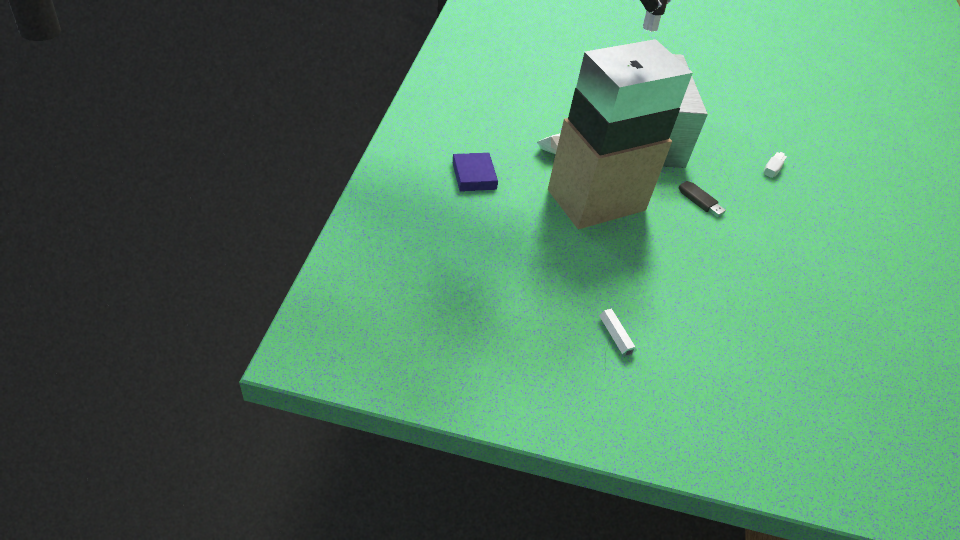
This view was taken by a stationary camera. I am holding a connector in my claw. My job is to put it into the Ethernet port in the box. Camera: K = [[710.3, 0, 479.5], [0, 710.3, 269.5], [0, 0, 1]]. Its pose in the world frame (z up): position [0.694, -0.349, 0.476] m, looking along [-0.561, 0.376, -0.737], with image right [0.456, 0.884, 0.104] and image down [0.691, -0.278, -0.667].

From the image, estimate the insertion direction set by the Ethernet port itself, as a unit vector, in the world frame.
[0.00, 0.00, -1.00]
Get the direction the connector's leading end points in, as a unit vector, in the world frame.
[0.07, 0.01, -1.00]
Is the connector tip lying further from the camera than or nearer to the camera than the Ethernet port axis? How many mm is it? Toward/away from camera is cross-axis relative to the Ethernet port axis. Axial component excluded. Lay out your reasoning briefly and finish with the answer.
Leading end at x=650, y=28, Ethernet port at x=636, y=64
Gap along the axis ≈ 29.8 mm
Pushed straight in, it lands at x=640, y=60
Its miss has a component of 5.1 px further from the camera
Scale that way ≈ 0.6 px/mm
Offset = 5.1 / 0.6 = 8.5 mm
Answer: Further, 8.5 mm
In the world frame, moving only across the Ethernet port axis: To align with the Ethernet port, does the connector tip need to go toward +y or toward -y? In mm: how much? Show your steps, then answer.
Move to the right ≈ -1.9 mm, along [0.70, 0.71, 0.00]
Move further from the camera ≈ -8.6 mm, along [-0.71, 0.70, 0.00]
y: -1.9 × 0.71 + -8.6 × 0.7 = -7.4 mm
Answer: -y, 7.4 mm
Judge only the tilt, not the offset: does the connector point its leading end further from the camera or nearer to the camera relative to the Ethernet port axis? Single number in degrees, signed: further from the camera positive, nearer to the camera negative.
-2
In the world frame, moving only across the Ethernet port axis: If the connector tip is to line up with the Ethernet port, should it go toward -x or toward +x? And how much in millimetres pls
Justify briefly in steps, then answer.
Move to the right ≈ -1.9 mm, along [0.70, 0.71, 0.00]
Move further from the camera ≈ -8.6 mm, along [-0.71, 0.70, 0.00]
x: -1.9 × 0.7 + -8.6 × -0.71 = 4.8 mm
Answer: +x, 4.8 mm
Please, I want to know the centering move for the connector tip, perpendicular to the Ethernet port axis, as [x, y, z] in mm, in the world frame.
[4.7, -7.4, 0.0]
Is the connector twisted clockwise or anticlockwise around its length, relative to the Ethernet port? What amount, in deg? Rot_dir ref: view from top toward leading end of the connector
Unclear from this view: somewhere between 29 degrees clockwise and 5 degrees anticlockwise. I'd look again from closer, or from another side.
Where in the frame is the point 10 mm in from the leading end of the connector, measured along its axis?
x=652, y=16
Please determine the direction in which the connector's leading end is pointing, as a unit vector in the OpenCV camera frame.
[-0.07, 0.71, 0.70]
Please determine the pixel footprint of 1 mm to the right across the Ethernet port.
1.2
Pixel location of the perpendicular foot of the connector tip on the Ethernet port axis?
x=646, y=32
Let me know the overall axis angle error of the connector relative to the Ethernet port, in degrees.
4 degrees
